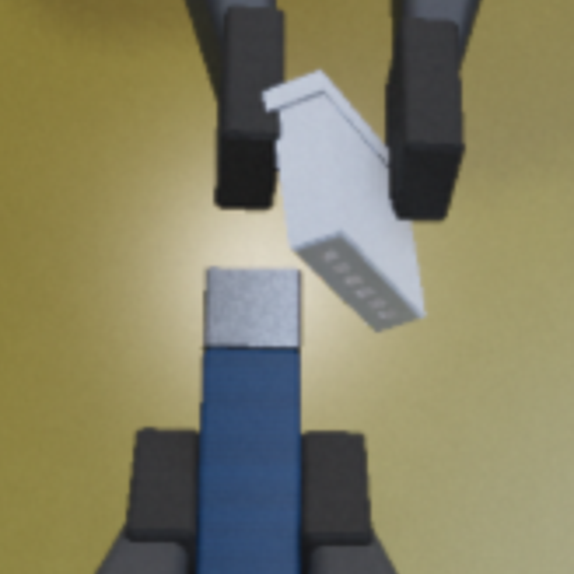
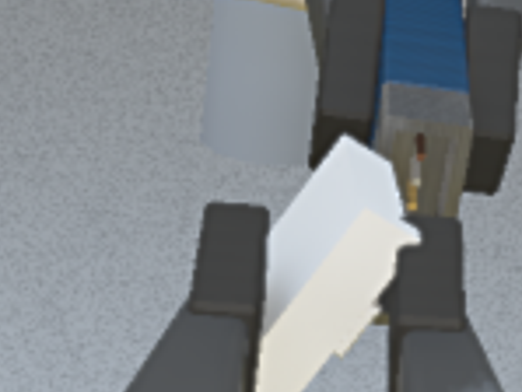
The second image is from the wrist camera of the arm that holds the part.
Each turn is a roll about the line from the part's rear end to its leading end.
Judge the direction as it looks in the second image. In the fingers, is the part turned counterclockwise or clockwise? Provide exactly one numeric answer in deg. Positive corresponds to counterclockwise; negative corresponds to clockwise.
-32
